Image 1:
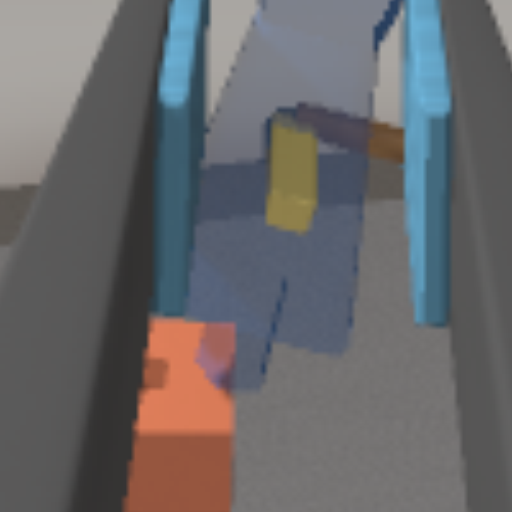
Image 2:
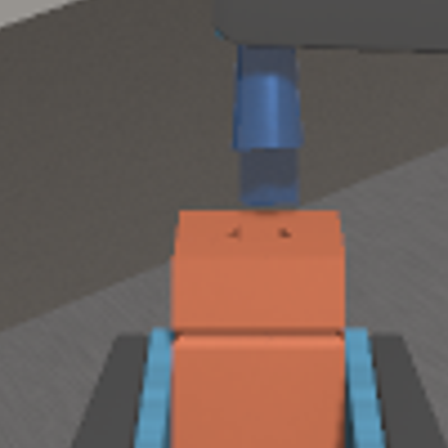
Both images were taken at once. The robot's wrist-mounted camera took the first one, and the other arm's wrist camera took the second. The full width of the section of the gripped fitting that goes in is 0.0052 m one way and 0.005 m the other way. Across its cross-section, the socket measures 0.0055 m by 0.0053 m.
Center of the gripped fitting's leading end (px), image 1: [231, 373]
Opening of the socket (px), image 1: [135, 373]
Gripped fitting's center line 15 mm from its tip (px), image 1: [281, 174]
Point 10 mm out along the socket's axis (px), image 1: [137, 237]
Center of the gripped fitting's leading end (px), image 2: [268, 204]
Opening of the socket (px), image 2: [259, 233]
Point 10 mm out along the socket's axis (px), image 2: [259, 115]
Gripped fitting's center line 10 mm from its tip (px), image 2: [267, 89]
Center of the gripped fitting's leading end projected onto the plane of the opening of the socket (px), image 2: [268, 211]
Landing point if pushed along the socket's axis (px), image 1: [230, 382]
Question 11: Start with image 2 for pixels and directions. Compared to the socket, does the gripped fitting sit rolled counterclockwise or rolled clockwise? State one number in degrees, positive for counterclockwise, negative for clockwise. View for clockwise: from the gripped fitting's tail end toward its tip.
-1.5
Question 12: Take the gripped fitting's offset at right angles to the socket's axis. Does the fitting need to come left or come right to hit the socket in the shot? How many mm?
Left, 0.8 mm
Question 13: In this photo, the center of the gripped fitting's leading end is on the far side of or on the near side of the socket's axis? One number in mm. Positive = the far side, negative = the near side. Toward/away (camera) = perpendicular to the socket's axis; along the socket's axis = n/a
+7.0
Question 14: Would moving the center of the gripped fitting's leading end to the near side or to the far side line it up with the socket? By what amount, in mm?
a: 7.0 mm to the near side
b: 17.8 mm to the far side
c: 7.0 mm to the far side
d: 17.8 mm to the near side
a
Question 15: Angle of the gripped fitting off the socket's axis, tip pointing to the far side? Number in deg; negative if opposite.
-13.0
